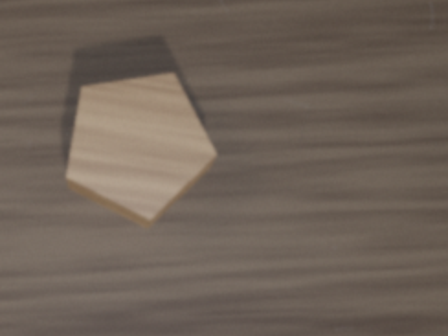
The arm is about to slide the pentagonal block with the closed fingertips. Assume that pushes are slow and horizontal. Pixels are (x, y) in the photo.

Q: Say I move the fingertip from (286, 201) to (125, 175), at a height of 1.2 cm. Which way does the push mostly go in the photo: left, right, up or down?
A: left

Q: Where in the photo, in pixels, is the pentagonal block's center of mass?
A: (136, 148)

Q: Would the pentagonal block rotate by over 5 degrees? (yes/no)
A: yes
